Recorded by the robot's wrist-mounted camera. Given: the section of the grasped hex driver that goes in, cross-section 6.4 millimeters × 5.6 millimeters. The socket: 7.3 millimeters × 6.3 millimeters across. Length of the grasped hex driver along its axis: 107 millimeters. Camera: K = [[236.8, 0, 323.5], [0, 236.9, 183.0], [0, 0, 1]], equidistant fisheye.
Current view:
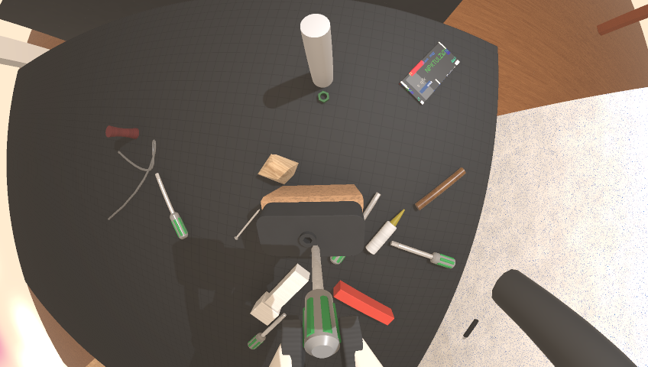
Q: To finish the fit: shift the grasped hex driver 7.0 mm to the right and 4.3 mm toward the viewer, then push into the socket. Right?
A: No. That move goes the wrong way. Swing the grasped hex driver's tail end 3 deg to the left and 14 deg away from the viewer, pivoting on its tip. Move the grasped hex driver 7.0 mm to the left and 4.3 mm toward the viewer. Then slide it straight in.

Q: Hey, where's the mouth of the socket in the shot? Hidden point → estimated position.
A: (307, 240)

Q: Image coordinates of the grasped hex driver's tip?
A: (315, 248)

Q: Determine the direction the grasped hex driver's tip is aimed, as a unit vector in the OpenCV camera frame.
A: [-0.06, -0.16, 0.99]

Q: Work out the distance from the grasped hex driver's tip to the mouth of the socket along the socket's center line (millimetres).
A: 3.1 mm

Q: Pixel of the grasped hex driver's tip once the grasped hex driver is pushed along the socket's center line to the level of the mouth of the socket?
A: (315, 245)

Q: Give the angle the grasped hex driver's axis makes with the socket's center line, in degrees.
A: 15 deg
